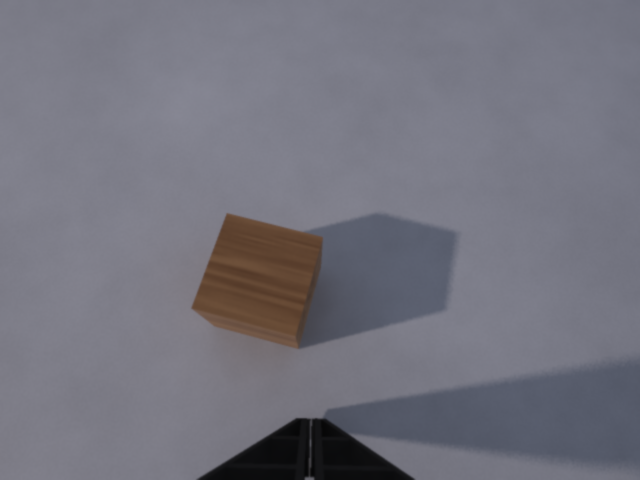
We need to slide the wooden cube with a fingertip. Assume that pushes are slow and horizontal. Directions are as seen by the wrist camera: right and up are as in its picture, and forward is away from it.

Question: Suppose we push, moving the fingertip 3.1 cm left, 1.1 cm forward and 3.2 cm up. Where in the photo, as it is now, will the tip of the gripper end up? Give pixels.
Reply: (219, 317)

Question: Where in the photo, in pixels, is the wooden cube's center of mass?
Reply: (264, 284)

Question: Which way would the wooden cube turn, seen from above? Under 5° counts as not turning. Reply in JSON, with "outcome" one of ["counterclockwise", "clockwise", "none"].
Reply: {"outcome": "clockwise"}
